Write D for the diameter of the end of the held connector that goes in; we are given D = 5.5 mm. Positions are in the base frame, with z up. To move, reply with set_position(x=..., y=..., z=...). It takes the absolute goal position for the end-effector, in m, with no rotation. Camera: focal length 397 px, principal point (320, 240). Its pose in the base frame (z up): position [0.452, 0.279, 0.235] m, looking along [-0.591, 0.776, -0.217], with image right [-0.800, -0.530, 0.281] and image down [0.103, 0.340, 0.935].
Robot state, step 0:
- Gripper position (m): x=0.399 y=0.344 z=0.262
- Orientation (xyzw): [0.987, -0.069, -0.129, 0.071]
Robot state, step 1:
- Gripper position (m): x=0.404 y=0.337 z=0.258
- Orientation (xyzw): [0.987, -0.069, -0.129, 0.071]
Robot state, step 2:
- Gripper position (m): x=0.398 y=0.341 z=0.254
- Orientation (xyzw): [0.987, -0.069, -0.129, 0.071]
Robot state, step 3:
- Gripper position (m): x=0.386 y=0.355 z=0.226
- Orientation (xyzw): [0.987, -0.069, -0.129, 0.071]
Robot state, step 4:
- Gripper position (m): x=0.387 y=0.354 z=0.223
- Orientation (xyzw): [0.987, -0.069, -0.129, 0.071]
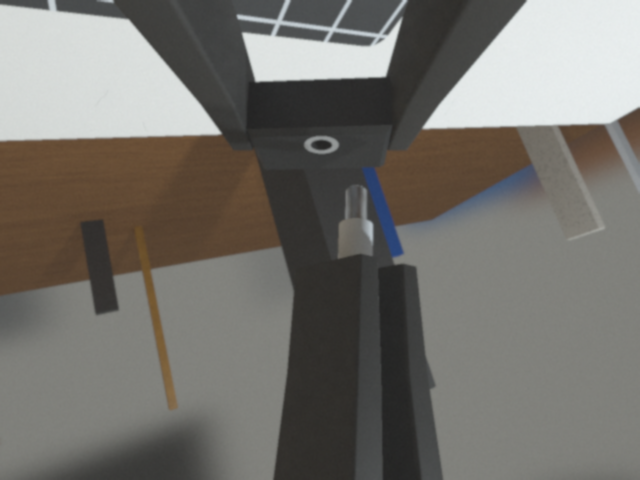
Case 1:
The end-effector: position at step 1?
x=0.404 y=0.337 z=0.258
